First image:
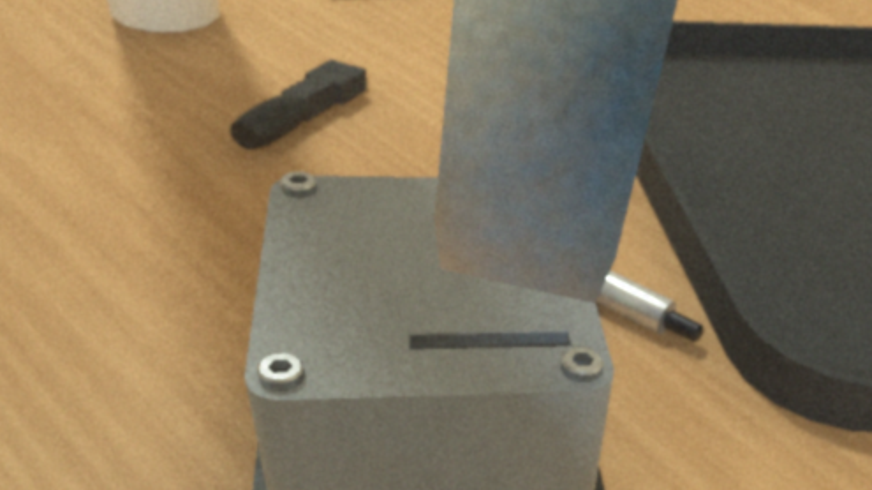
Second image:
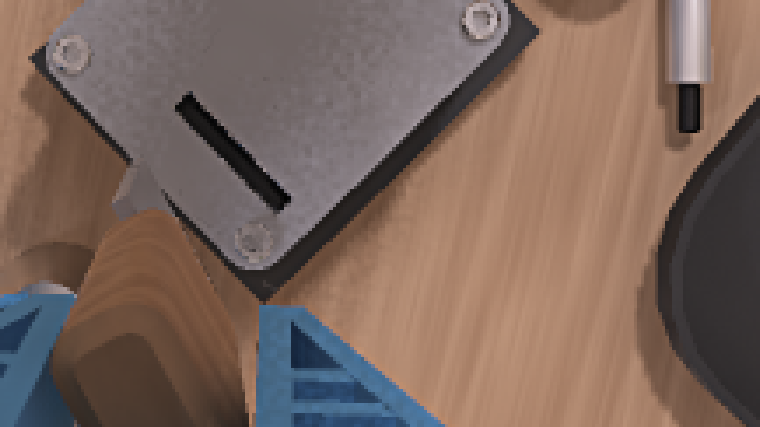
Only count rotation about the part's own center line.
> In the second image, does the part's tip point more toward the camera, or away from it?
Away
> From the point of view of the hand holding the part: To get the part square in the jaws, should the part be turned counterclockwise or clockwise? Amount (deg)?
Clockwise, 30.5 degrees
